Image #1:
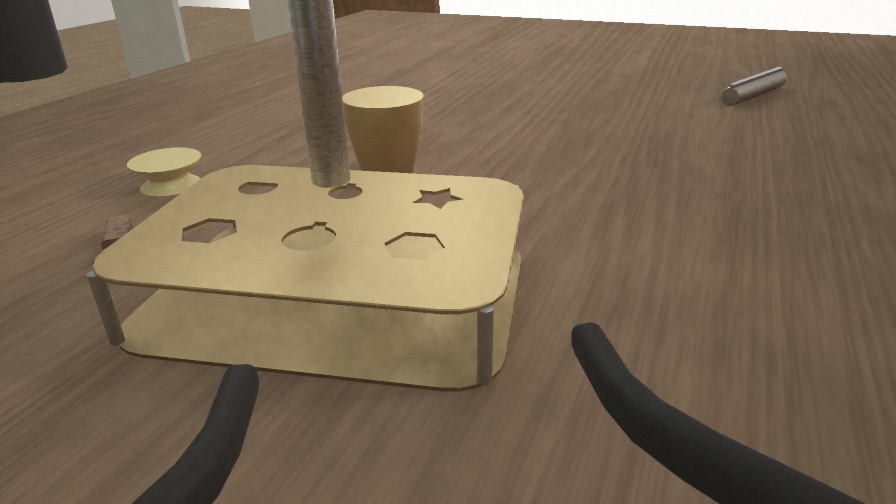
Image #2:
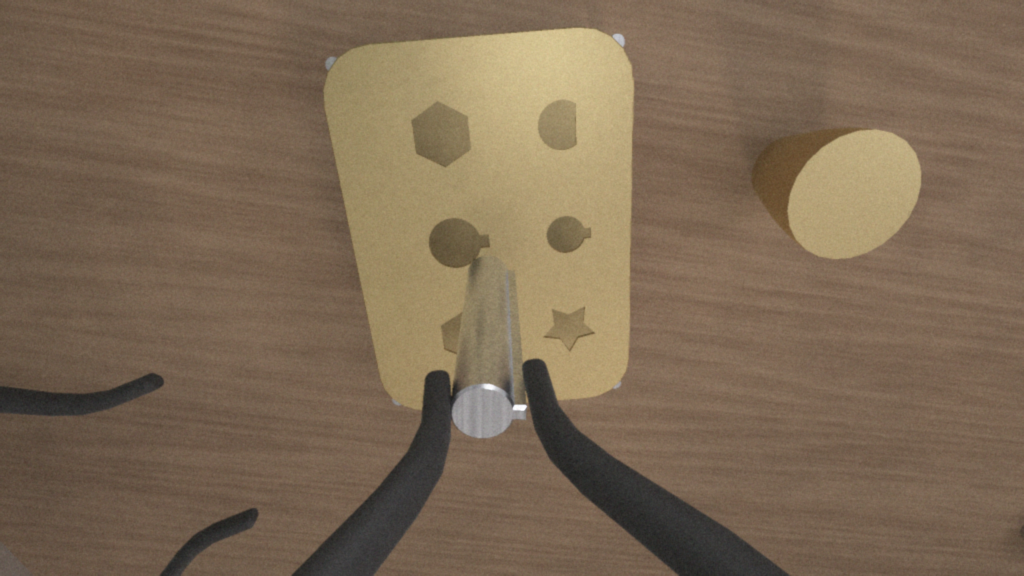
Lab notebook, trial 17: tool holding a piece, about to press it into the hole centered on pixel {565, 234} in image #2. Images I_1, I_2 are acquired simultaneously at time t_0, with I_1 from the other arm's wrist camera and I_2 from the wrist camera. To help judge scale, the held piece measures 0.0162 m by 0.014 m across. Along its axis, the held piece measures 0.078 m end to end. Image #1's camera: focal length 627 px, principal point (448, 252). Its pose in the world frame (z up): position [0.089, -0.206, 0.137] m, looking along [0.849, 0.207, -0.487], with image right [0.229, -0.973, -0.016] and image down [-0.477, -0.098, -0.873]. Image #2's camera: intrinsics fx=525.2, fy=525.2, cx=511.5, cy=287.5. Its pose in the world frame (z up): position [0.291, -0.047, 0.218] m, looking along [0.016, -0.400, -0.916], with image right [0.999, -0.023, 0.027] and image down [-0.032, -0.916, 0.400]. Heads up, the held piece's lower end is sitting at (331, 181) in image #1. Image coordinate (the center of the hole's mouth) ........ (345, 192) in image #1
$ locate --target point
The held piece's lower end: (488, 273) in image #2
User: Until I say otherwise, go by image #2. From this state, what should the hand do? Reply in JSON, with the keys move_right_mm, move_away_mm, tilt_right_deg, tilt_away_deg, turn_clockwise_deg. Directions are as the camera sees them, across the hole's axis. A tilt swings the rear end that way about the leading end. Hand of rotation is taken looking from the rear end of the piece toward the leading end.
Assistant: {"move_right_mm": 29.7, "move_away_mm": -3.4, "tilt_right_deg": 0, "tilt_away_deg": 0, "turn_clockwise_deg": -7}
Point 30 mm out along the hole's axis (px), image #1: (338, 122)
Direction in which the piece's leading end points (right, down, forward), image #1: [0.02, 0.87, 0.49]
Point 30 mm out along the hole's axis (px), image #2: (577, 263)
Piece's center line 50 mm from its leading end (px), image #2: (485, 346)
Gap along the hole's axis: 17 mm
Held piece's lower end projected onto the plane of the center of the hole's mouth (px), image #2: (488, 256)
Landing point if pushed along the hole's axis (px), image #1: (336, 223)
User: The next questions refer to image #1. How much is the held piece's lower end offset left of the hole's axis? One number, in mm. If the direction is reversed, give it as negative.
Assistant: 5
